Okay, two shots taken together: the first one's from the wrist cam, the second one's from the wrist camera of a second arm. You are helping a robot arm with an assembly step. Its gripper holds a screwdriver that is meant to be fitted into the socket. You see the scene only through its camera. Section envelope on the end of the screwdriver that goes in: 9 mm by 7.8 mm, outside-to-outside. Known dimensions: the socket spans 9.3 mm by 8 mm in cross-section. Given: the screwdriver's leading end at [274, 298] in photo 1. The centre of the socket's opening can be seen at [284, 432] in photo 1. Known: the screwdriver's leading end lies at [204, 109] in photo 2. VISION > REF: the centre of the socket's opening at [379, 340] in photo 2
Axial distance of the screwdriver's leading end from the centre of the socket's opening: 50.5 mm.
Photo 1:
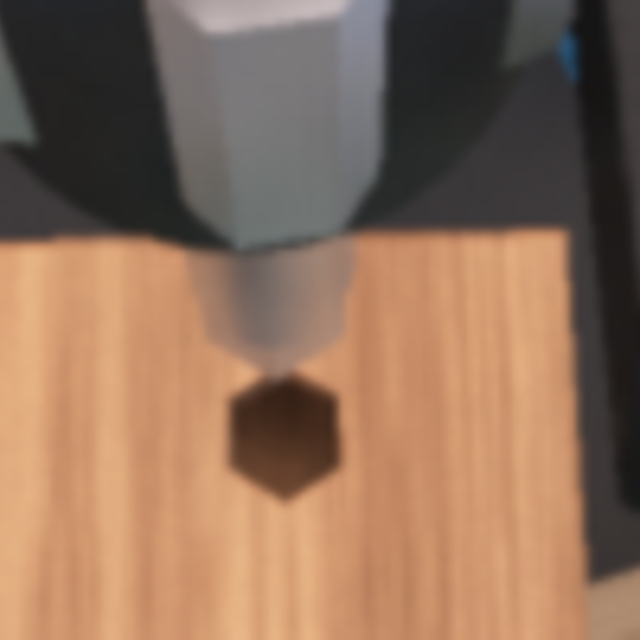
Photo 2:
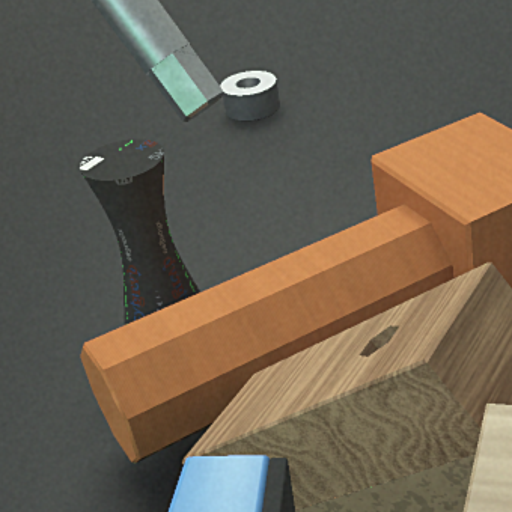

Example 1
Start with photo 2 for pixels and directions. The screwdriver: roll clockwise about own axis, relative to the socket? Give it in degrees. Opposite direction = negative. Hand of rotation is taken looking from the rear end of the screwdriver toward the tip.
0

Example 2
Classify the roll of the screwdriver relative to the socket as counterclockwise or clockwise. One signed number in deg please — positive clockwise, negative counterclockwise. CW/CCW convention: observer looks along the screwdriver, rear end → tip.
0

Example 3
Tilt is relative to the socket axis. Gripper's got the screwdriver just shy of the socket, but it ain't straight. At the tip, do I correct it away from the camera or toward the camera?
Away

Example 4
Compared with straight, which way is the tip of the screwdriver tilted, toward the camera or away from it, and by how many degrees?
Toward the camera, 3°

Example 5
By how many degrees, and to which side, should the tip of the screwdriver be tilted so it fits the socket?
3° to the right

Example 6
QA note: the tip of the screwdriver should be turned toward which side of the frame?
Right

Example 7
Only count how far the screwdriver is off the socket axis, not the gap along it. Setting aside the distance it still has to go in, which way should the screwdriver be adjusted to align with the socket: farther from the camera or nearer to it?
Nearer

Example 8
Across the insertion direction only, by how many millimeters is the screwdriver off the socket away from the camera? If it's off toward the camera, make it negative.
+2.2 mm
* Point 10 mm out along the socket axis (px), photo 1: [282, 420]
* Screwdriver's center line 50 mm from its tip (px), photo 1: [252, 52]
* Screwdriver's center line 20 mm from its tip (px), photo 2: [131, 9]
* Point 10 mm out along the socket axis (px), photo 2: [344, 299]
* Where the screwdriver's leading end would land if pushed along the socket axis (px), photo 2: [387, 330]
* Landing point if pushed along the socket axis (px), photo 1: [284, 383]
